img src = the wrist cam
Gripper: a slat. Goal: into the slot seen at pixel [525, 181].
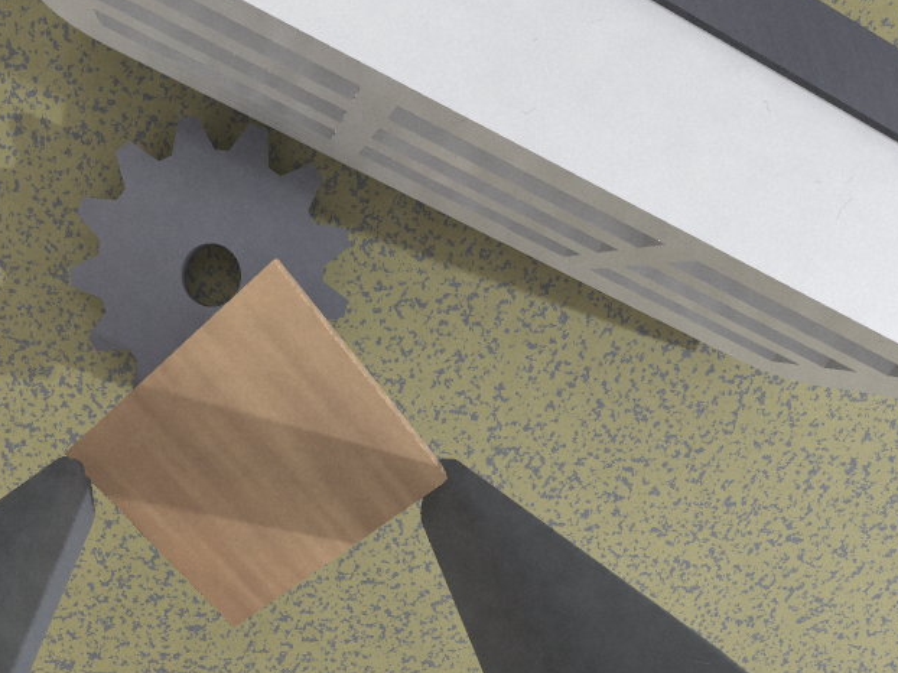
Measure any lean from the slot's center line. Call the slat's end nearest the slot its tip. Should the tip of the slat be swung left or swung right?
It should be swung left.

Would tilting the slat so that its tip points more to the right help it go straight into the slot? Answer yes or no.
no

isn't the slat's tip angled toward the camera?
yes

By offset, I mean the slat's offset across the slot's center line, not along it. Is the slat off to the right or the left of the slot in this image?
The left

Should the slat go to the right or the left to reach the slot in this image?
The right

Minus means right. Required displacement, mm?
-9.7 mm

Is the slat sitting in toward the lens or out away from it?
in

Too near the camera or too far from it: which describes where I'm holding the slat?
Too near the camera.

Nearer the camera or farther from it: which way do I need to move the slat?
Farther from it.
